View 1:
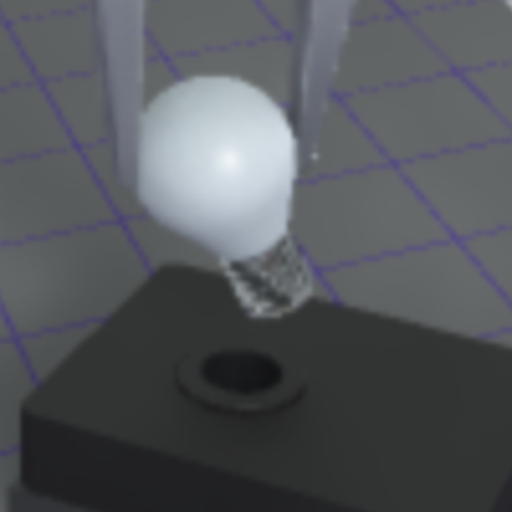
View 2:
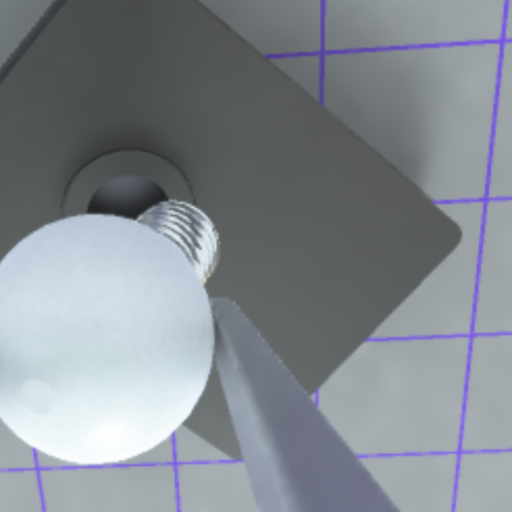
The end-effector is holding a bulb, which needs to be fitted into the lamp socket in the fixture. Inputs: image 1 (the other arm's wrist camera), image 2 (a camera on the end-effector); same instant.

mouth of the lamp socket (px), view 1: (241,371)
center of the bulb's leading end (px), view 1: (280,295)
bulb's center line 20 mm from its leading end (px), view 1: (230,193)
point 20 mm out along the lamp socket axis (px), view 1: (249,257)
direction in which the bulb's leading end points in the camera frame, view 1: [0.39, 0.78, 0.49]
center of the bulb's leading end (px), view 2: (179,240)
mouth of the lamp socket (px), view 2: (129,216)
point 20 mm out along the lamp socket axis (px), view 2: (139,278)
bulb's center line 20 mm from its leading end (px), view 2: (120,305)
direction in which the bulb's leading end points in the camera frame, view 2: [0.39, -0.22, 0.90]
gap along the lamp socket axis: 1.2 cm
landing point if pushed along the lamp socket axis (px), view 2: (168,206)
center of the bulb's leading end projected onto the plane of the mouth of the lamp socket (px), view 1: (275,362)
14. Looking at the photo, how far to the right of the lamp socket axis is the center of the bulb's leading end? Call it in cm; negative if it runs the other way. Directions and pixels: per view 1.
0.5
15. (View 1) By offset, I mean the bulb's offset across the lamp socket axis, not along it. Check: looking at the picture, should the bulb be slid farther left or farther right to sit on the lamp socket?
Farther left
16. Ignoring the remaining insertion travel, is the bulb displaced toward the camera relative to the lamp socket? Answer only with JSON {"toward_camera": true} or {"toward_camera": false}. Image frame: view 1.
{"toward_camera": false}
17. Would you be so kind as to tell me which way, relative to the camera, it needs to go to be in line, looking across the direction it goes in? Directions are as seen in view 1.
Toward the camera
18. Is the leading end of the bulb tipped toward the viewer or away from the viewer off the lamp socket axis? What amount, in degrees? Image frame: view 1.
7° away
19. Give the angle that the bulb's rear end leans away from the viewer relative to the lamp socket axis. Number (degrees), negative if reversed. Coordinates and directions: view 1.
-7
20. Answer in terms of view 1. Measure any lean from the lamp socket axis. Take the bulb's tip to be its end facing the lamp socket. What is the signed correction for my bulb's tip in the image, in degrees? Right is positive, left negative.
-25°
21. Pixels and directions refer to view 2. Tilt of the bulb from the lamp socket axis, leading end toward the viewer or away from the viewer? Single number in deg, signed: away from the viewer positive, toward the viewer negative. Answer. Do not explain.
8
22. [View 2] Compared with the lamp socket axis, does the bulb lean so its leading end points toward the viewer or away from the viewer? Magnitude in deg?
8° away
